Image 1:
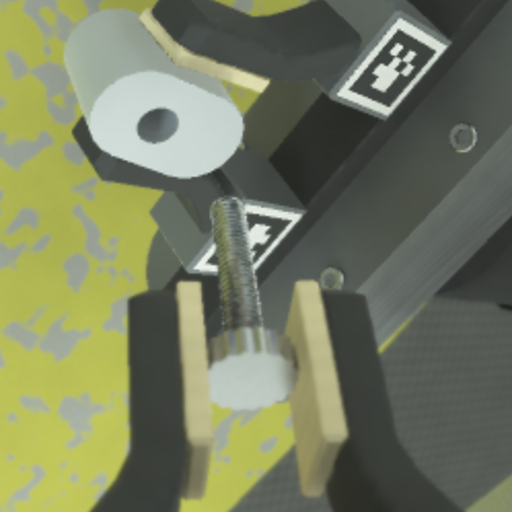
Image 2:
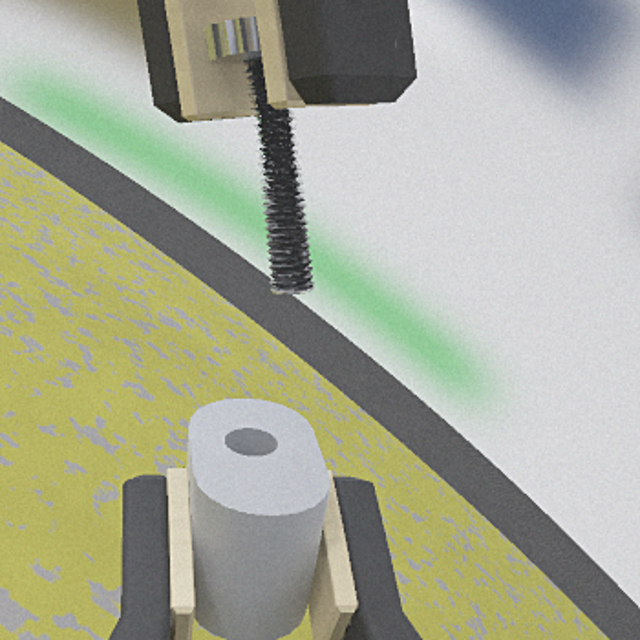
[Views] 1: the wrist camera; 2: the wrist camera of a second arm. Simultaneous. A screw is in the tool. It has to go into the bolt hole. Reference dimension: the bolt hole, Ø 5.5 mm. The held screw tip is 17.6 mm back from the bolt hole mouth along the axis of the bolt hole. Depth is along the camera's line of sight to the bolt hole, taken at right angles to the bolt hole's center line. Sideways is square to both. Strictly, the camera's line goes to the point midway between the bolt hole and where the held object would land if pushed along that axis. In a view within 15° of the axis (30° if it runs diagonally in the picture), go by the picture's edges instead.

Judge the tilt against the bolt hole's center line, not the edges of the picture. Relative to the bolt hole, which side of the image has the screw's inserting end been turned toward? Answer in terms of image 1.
Right
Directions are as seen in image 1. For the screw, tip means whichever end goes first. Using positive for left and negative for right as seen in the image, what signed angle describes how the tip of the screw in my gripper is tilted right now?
-13°
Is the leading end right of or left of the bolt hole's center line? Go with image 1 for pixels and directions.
Right
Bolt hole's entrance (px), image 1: [157, 125]
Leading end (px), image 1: [227, 208]
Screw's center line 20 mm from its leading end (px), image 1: [245, 349]
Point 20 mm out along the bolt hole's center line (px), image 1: [206, 229]
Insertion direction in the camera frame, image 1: [-0.24, -0.76, 0.60]
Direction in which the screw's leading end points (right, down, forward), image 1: [-0.01, -0.80, 0.60]
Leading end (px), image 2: [292, 290]
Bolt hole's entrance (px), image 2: [251, 441]
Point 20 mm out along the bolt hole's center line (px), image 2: [267, 255]
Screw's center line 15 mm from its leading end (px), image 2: [274, 123]
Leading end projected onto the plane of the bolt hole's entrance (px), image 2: [274, 455]
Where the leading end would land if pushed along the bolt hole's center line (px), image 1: [182, 119]
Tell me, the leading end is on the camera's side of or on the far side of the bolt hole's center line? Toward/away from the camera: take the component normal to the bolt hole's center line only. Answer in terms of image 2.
Camera's side
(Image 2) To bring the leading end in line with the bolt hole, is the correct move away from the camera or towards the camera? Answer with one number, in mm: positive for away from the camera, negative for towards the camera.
2.1
